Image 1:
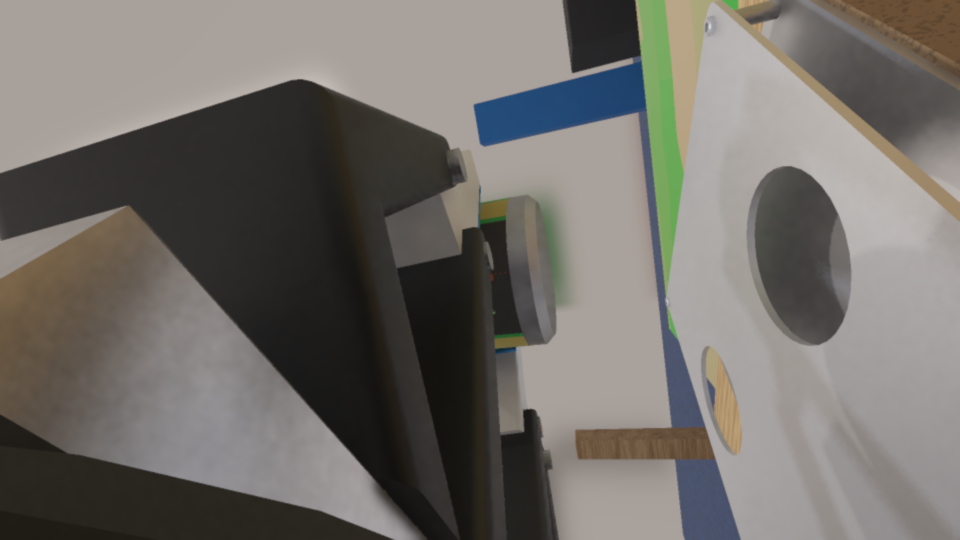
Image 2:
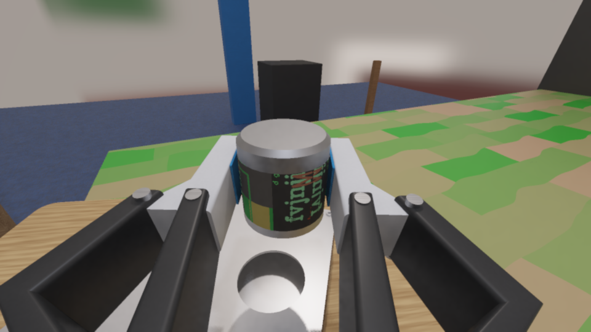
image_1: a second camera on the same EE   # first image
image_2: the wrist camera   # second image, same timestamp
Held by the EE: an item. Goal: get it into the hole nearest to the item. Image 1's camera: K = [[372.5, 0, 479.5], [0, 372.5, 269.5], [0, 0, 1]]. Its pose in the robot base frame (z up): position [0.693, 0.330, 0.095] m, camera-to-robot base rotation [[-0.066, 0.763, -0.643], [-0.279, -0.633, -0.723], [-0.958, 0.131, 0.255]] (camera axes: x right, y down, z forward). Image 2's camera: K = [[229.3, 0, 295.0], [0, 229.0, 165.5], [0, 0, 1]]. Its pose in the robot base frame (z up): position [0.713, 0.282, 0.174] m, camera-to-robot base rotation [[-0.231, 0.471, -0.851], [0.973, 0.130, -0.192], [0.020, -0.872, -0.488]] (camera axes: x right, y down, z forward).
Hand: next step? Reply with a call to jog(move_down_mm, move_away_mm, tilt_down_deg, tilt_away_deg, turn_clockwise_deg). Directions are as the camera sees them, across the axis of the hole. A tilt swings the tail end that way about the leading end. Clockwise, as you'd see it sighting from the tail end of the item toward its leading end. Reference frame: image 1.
jog(4.4, 7.3, 0, 0, 0)
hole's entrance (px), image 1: (787, 256)
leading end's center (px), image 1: (546, 267)
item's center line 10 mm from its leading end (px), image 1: (507, 272)
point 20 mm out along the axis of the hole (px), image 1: (690, 267)
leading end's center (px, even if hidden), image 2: (284, 212)
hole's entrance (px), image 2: (271, 277)
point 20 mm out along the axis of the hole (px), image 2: (270, 254)
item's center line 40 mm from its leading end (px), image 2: (283, 132)
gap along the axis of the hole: 5.36 cm
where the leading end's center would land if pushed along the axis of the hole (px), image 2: (284, 282)
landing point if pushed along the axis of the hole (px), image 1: (802, 233)
